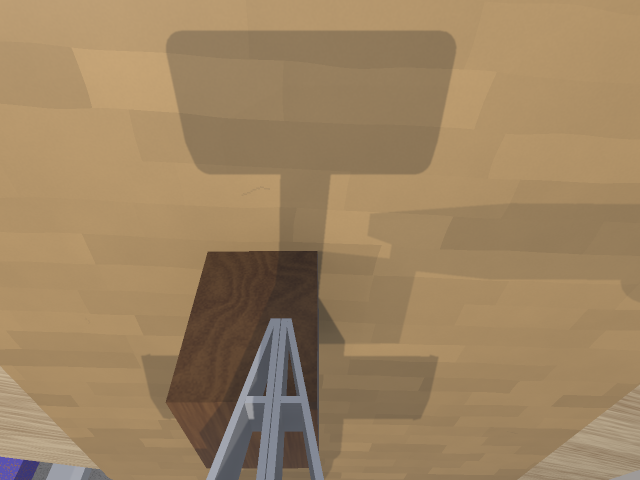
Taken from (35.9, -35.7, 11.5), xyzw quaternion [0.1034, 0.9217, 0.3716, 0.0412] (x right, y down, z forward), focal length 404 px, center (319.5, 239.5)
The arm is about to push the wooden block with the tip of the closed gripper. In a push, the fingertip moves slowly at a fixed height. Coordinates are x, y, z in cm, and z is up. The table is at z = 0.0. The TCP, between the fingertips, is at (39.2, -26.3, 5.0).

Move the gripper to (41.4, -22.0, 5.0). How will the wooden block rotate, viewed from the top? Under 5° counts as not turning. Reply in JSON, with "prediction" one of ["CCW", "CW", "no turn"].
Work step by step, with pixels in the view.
The push goes from (282, 329) to (256, 401).
In the view, it goes mostly down.
The center of mass is at (262, 358). Projected to the push's height, it's at (257, 403).
The push's line passes through the center of mass.
Pushing down, through the center of mass, slides it with almost no turn.
Answer: {"prediction": "no turn"}
